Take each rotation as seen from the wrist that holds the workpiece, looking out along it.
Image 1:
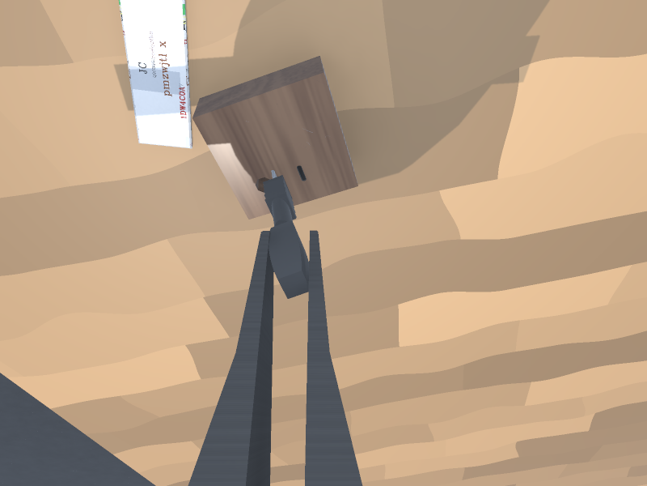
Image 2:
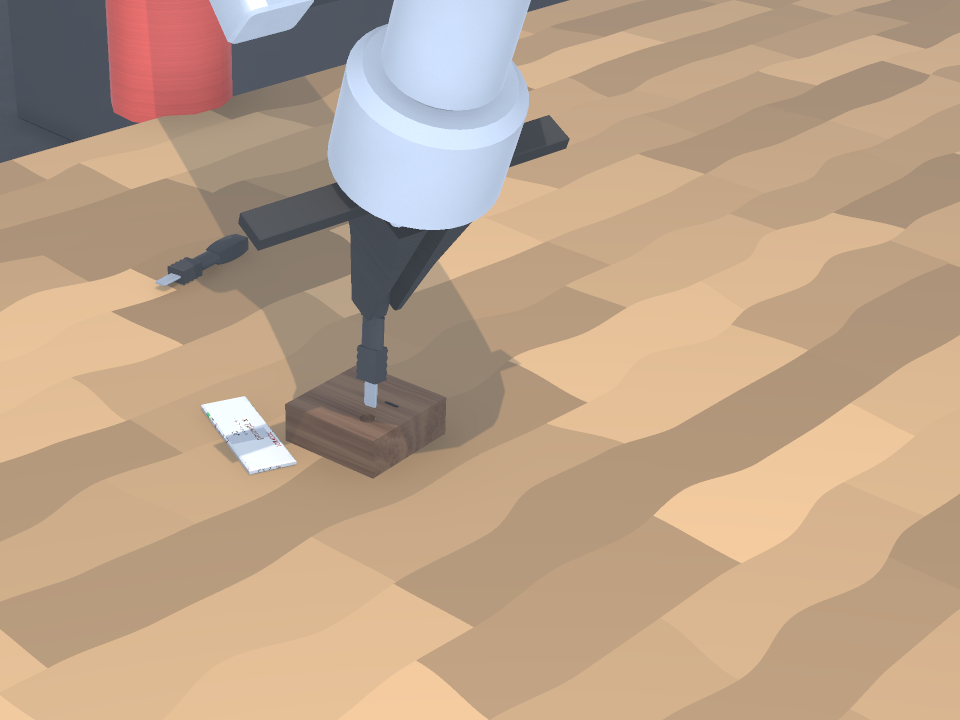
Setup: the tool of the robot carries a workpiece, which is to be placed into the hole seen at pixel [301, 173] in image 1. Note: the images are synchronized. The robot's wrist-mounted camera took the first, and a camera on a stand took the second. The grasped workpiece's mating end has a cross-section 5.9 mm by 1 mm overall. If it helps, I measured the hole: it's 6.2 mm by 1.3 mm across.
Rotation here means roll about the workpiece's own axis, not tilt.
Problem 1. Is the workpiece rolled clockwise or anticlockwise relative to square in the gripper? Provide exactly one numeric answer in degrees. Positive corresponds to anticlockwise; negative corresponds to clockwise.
+16.8
